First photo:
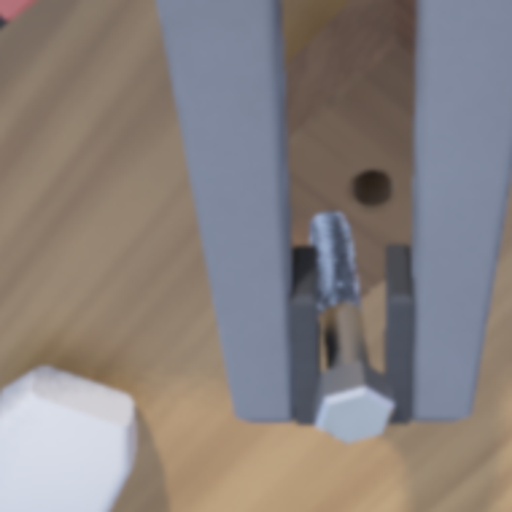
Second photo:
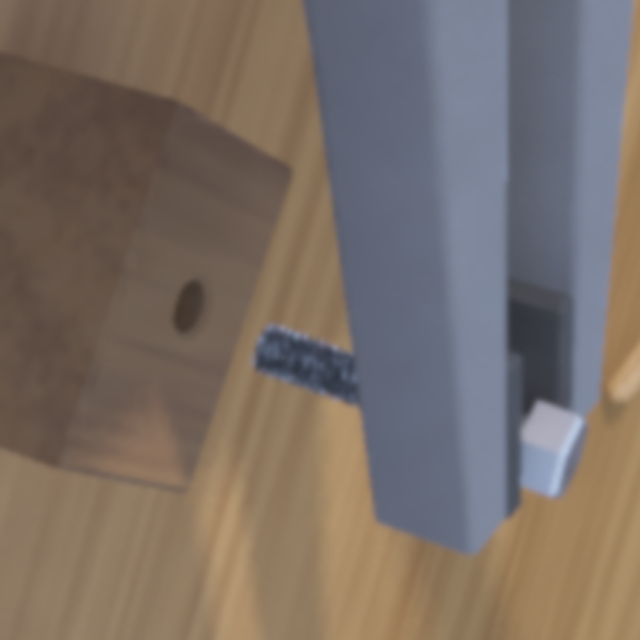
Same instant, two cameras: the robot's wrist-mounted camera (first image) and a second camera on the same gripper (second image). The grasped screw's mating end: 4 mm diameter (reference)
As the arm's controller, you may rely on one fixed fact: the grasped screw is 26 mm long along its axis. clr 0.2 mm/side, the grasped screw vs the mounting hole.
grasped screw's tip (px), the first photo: (329,226)
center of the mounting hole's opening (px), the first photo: (372,191)
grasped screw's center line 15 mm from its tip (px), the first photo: (343,333)
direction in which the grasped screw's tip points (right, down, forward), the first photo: [-0.10, -0.74, 0.67]
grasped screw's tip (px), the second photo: (263,347)
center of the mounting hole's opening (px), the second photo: (193,308)
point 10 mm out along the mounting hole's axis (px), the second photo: (297,341)
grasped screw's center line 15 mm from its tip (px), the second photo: (442,412)
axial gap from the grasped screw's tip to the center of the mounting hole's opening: 10 mm
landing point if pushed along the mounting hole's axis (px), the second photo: (157,312)
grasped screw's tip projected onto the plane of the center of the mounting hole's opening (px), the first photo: (329,172)

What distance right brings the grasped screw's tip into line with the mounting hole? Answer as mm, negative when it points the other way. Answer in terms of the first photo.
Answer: 4

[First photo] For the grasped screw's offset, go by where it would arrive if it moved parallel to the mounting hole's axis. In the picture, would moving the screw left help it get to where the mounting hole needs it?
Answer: No

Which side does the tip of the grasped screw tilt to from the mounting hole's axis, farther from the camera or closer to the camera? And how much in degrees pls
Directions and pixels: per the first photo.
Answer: 7 deg closer

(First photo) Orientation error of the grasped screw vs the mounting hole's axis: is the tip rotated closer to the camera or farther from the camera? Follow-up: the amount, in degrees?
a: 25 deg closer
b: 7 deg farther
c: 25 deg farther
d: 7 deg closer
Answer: d

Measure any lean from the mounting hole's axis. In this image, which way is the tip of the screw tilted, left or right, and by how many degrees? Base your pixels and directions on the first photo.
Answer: Left, 5 degrees

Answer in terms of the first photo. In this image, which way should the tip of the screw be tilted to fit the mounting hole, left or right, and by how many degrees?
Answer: Right, 5 degrees

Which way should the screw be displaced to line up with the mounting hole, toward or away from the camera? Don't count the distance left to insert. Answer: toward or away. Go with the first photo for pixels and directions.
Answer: away

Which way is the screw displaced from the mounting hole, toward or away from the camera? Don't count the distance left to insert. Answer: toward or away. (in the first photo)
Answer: toward
